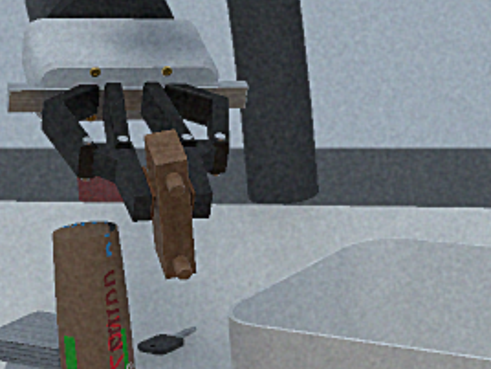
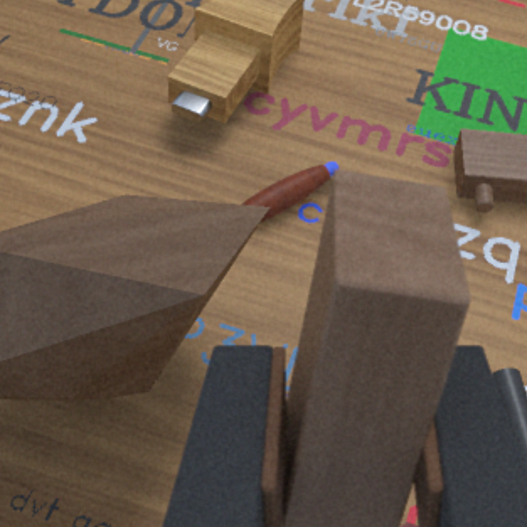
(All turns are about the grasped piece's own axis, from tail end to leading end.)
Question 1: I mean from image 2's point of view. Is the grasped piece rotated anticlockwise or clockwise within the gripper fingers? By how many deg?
Clockwise, 10°
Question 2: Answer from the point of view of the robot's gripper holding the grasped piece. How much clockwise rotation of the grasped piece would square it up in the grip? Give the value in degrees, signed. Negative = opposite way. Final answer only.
-10
